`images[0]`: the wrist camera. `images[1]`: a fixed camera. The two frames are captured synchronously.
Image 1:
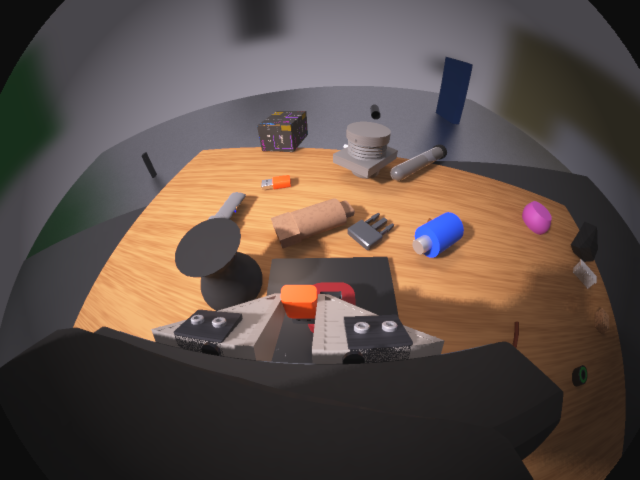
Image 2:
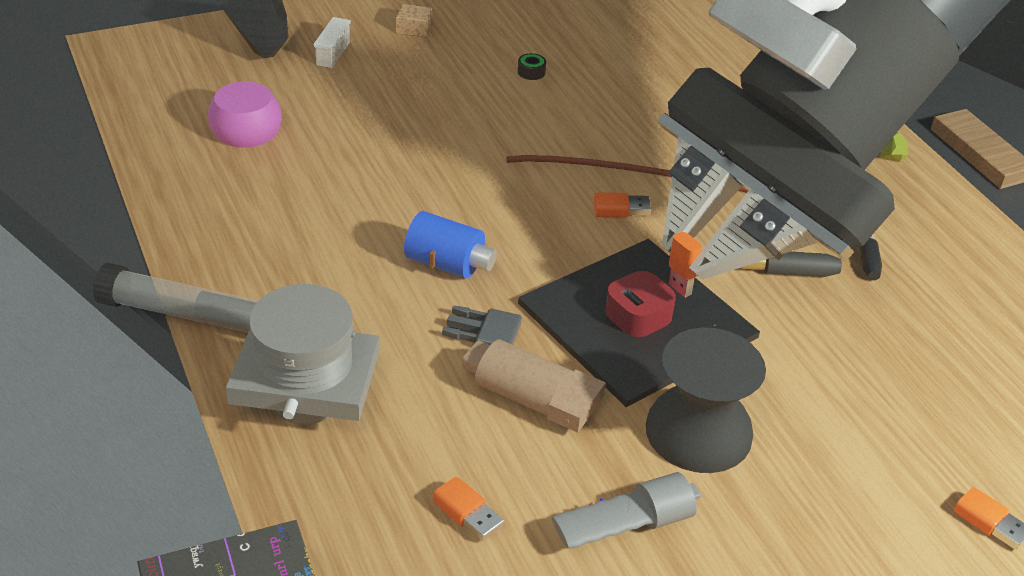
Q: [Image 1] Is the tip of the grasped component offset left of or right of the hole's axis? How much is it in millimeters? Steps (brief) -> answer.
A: Tip at (304, 320), hole at (330, 295)
Gap along the axis ≈ 6.8 mm
Pushed straight in, it lands at (306, 324)
Its miss has a component of 28.4 px left
Scale that way ≈ 1.81 px/mm
Offset = 28.4 / 1.81 = 15.7 mm
Final answer: left, 15.7 mm
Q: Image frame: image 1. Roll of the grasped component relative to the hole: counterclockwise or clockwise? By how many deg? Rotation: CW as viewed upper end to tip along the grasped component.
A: clockwise, 1°
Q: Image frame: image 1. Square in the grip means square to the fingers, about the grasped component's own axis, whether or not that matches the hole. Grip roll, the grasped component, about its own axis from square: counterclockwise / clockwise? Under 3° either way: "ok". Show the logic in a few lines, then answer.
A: Across its tip, its midline runs from (293, 319) to (316, 320)
Square in the fingers, that would run from (293, 319) to (316, 320)
So it's rolled about 0°
Final answer: ok
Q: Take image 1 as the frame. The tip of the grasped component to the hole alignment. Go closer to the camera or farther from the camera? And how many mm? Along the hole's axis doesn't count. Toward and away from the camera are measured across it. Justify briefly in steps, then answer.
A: Image 1: tip at (304, 320), hole at (330, 295)
Image 2: tip at (680, 289), hole at (632, 297)
Let g be the gap along the axis, d the offset away from image 1's camera, and s the offset to the right in image 1
s ≈ -15.7 mm
In image 1 it looks -12.8 mm out along the axis: 0.44 g + 0.89 d + 0.12 s = -12.8
In image 2 it looks 7.2 mm out along the axis: 0.75 g - 0.53 d + 0.39 s = 7.2
Solving: g = 6.7 mm, d = -15.6 mm
Final answer: farther, 15.6 mm
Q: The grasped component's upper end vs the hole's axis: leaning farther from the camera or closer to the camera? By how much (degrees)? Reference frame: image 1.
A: farther, 1°
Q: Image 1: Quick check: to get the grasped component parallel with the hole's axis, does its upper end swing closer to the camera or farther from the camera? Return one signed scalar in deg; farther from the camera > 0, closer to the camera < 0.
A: -1
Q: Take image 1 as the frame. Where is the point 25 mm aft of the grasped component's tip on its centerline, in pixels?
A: (299, 298)
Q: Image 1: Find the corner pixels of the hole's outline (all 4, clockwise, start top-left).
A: (320, 291), (341, 291), (341, 298), (320, 299)
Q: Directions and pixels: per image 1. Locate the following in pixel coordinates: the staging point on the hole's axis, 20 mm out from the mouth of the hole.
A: (330, 277)
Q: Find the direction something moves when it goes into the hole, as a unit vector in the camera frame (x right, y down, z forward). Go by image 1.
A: [0.02, 0.62, 0.79]
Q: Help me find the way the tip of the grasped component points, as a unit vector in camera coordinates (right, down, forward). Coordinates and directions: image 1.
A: [0.00, 0.63, 0.78]
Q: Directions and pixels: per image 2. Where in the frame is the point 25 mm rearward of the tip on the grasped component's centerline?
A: (686, 249)
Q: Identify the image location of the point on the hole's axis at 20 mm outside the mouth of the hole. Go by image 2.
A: (637, 265)
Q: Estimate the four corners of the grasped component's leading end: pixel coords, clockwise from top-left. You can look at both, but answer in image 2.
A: (668, 284), (675, 280), (692, 294), (684, 298)
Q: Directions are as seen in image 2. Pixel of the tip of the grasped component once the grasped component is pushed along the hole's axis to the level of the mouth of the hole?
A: (678, 299)
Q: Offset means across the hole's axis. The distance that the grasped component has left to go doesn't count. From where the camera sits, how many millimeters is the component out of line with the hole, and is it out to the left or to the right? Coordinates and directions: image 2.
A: 21.8 mm, to the right
